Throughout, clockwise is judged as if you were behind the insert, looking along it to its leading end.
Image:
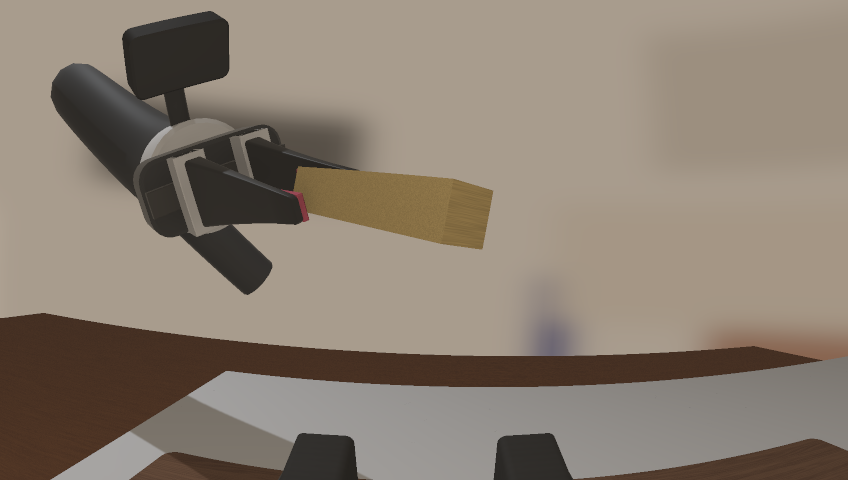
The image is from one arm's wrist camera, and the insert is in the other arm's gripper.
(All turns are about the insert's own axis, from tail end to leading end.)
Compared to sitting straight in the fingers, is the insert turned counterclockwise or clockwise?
counterclockwise
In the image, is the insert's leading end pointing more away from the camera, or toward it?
toward
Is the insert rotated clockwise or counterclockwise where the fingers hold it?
counterclockwise
